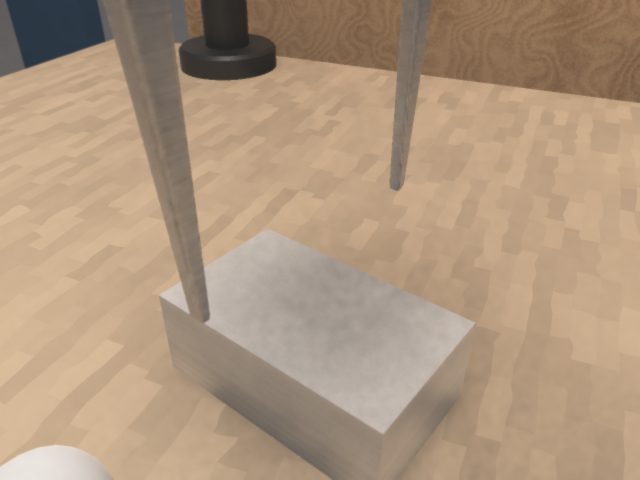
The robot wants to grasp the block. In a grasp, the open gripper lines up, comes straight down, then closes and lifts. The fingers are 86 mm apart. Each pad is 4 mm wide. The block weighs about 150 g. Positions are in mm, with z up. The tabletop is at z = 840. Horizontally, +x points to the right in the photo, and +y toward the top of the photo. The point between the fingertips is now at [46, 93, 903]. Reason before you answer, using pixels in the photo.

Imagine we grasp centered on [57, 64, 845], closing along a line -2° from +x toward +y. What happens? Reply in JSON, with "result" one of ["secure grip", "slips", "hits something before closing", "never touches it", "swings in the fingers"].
Open fingertips: [213, 440] and [486, 447]
Their height above the table: 5 mm
Way in: clear.
The fingers overlap it by 29 mm from their tips.
They meet a corner or a slope.
That's too steep for friction to hold.
Answer: {"result": "slips"}
